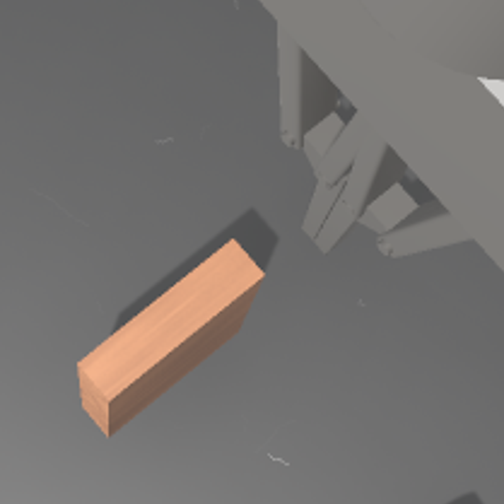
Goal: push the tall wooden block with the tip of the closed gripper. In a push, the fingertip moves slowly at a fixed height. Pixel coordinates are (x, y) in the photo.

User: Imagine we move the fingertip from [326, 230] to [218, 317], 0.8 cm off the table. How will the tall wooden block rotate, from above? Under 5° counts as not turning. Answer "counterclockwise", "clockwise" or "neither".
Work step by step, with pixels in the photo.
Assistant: In the photo, it goes mostly left.
The center of mass is at [165, 346]. Projected to the push's height, it's at [161, 364].
The push's line passes through the center of mass.
Pushing left, through the center of mass, slides it with almost no turn.
Answer: neither
